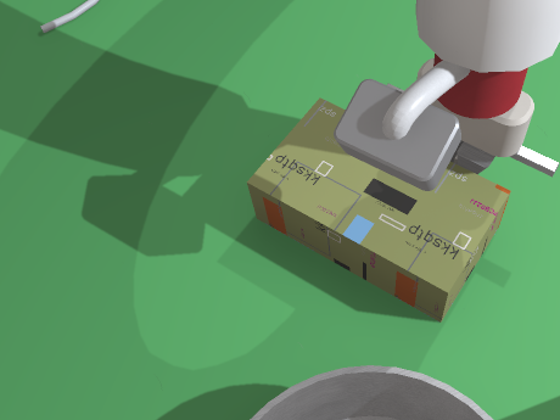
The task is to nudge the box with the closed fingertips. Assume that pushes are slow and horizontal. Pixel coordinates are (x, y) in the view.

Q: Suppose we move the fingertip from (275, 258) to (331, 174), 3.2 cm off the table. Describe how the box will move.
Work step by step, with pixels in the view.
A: In the view, it goes mostly up.
The center of mass is at (377, 205). Projected to the push's height, it's at (378, 197).
The push's line passes left of the center of mass.
Pushing up, left of the center of mass, turns it clockwise.
Answer: It slides, and turns clockwise by about 25° (seen from above).
